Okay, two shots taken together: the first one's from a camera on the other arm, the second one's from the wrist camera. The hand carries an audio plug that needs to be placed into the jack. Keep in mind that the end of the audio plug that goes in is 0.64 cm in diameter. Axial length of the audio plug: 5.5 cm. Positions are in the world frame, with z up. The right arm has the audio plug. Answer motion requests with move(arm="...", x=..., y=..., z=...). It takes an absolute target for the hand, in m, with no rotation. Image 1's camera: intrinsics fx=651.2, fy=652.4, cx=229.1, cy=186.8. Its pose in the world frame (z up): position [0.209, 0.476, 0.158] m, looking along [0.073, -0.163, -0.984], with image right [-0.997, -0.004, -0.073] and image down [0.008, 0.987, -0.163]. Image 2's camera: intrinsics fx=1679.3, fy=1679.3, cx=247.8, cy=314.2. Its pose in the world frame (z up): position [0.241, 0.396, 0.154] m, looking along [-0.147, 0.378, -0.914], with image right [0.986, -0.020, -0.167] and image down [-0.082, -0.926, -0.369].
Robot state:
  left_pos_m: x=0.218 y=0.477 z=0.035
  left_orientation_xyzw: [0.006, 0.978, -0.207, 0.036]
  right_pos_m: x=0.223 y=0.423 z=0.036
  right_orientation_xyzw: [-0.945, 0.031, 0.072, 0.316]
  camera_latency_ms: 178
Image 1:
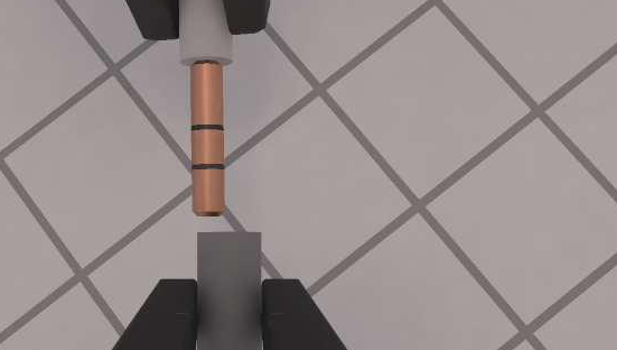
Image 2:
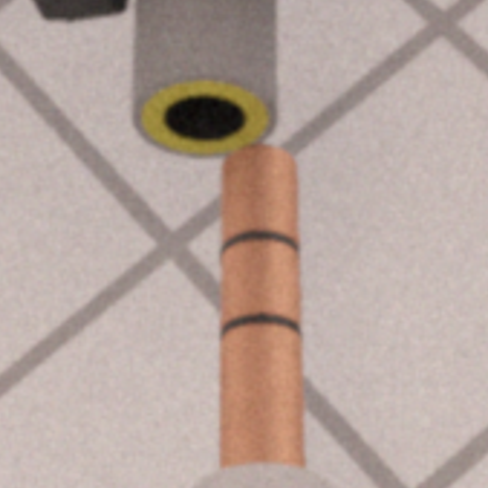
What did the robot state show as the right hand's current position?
x=0.223 y=0.423 z=0.036
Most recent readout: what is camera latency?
178 ms
